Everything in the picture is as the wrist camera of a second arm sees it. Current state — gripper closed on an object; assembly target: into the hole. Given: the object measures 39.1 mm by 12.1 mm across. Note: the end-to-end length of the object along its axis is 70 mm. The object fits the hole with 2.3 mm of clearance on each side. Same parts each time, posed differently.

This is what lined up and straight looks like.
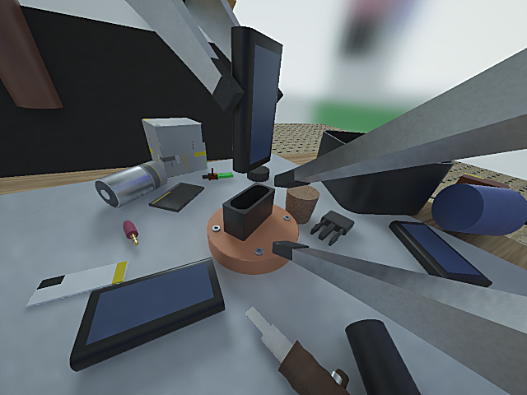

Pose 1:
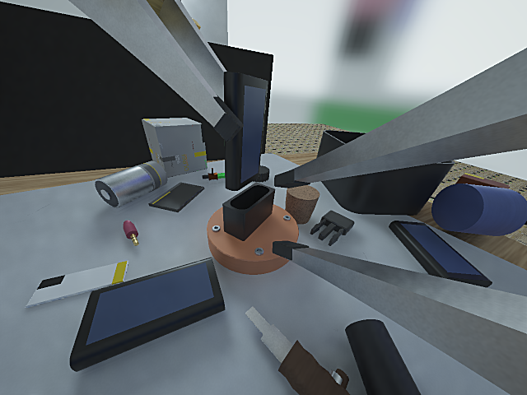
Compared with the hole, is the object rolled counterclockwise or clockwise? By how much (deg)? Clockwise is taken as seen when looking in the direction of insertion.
counterclockwise, 4°
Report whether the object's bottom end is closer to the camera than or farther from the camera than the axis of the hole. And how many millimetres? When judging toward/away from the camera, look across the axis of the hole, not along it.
farther, 5.0 mm
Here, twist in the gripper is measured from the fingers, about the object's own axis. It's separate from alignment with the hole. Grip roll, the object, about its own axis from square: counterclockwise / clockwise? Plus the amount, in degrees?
clockwise, 13°
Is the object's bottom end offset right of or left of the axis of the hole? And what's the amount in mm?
left, 7.0 mm

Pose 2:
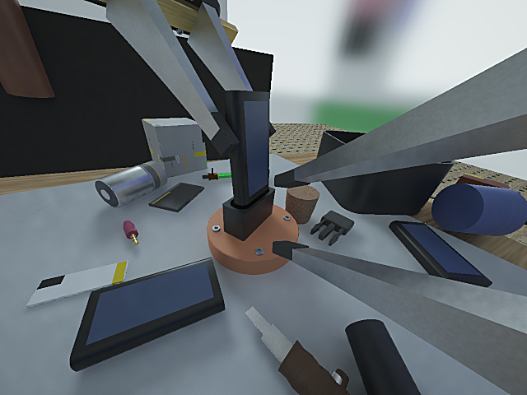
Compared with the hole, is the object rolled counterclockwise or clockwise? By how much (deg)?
0°
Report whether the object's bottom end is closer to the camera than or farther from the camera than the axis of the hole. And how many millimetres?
closer, 2.9 mm
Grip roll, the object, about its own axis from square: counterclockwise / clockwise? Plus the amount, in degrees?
0°
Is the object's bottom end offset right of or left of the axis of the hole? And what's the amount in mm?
right, 1.1 mm

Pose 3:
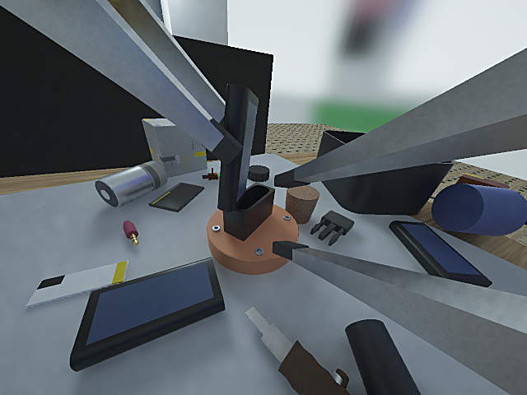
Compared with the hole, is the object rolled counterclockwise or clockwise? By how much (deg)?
counterclockwise, 22°
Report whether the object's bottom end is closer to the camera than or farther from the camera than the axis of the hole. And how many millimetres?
closer, 13.5 mm
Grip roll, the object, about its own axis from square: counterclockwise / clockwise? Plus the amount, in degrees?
clockwise, 7°
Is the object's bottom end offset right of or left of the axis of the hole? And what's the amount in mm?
left, 14.4 mm
